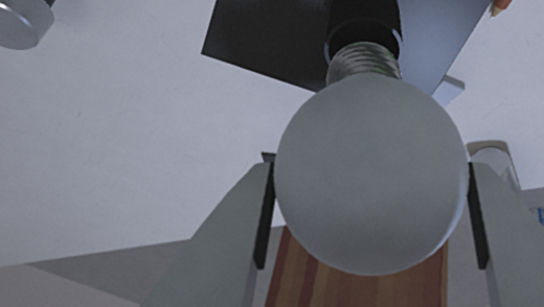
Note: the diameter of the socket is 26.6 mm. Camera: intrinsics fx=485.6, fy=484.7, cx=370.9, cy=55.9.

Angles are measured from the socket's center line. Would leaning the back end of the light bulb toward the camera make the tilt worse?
Yes

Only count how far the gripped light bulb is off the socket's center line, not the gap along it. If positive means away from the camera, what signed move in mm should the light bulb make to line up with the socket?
-1.4 mm

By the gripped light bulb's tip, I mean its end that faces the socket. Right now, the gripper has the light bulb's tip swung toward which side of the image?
Left

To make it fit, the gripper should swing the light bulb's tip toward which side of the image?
Right
